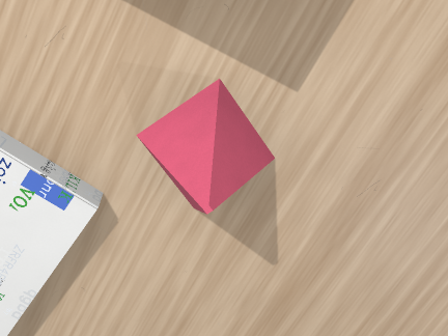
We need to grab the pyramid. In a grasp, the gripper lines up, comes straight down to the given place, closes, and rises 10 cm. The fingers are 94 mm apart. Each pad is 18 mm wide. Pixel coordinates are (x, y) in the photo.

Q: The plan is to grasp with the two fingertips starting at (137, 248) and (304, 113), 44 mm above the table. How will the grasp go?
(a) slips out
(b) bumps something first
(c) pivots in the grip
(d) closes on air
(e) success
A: e
